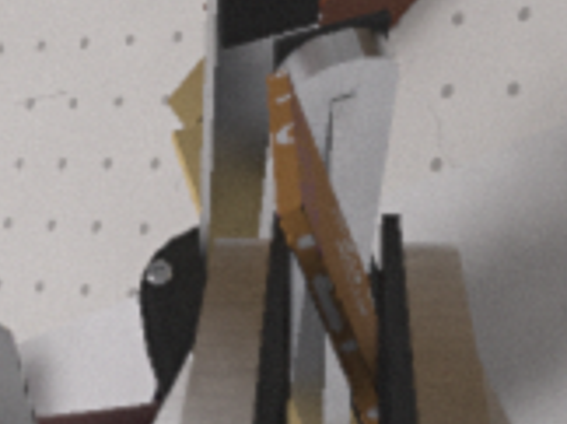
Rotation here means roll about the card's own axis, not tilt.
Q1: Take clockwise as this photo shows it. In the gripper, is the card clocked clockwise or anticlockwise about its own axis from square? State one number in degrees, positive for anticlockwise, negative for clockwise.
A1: 21
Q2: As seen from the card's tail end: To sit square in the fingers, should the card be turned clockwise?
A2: Yes
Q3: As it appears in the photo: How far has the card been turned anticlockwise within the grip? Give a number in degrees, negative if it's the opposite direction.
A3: 21
